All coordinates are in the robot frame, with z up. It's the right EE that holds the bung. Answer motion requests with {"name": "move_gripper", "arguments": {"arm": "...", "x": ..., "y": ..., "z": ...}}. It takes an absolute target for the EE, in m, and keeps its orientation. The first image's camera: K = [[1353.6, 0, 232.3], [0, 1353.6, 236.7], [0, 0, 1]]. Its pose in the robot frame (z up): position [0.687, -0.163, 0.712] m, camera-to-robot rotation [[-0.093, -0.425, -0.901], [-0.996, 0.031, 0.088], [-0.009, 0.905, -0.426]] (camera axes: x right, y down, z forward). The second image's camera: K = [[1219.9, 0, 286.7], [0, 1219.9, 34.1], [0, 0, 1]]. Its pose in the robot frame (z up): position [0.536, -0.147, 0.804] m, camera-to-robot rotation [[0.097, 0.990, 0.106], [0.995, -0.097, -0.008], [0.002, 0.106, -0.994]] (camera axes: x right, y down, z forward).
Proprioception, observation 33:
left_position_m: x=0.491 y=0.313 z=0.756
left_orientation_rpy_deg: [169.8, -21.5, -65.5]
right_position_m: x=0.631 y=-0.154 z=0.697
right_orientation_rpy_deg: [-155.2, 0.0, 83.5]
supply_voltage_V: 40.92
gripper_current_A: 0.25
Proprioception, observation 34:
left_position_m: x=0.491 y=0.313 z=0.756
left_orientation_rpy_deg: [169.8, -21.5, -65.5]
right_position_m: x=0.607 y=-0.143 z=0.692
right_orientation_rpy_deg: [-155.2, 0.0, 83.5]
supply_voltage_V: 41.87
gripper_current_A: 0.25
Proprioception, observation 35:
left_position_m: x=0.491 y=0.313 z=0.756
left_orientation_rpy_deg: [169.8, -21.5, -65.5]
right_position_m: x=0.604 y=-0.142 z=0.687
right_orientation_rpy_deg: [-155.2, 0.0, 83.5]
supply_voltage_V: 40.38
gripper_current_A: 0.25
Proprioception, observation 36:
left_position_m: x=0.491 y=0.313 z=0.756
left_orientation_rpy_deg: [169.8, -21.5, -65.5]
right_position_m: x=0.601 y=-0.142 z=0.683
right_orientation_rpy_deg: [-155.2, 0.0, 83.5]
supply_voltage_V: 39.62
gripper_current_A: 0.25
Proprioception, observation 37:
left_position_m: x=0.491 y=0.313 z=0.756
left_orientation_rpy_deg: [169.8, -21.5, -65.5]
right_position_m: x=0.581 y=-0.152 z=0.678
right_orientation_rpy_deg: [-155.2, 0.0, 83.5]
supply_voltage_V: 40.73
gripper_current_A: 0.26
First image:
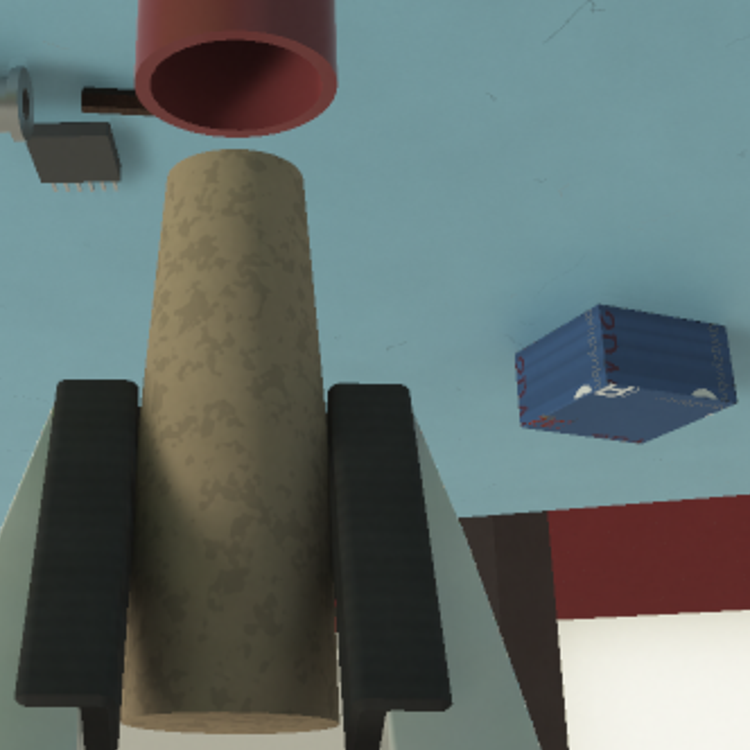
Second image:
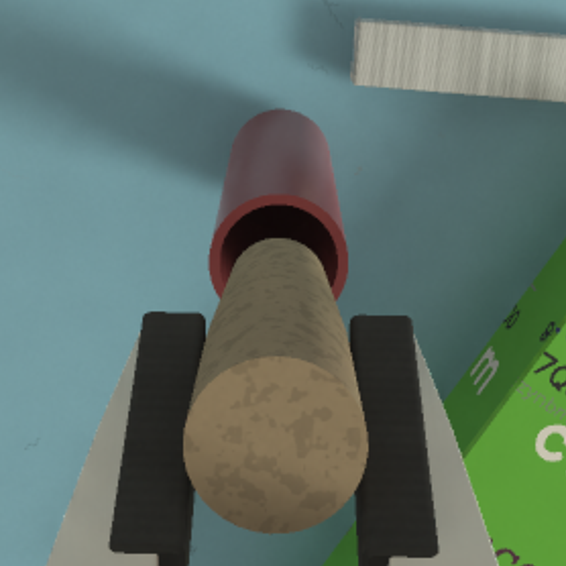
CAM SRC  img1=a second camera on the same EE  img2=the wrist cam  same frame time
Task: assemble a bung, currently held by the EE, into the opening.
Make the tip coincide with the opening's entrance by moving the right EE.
{"name": "move_gripper", "arguments": {"arm": "right", "x": 0.581, "y": -0.152, "z": 0.668}}
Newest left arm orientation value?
[169.8, -21.5, -65.5]
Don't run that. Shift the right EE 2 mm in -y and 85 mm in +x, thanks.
{"name": "move_gripper", "arguments": {"arm": "right", "x": 0.666, "y": -0.154, "z": 0.678}}
